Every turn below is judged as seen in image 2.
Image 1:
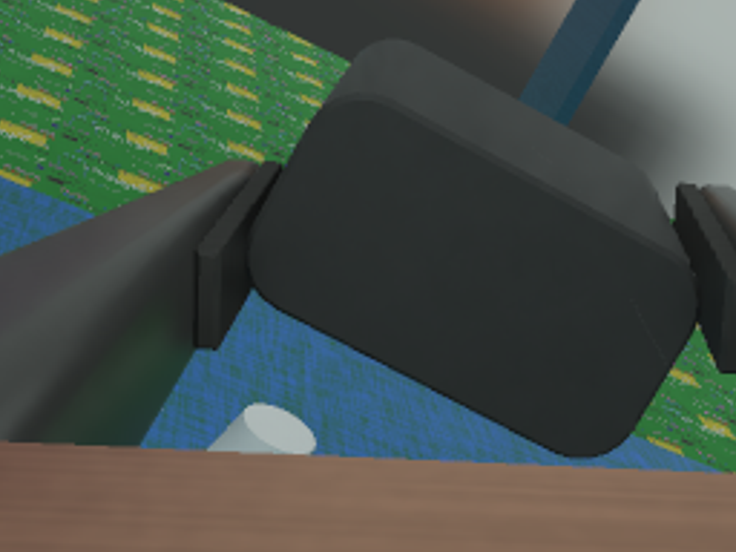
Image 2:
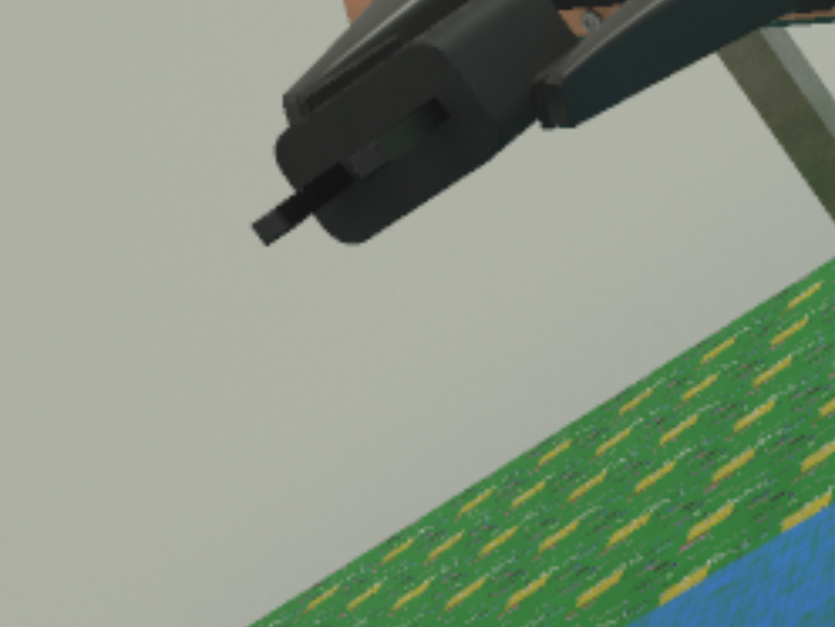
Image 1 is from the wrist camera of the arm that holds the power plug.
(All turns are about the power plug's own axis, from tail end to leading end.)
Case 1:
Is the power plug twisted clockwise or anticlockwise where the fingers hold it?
Anticlockwise
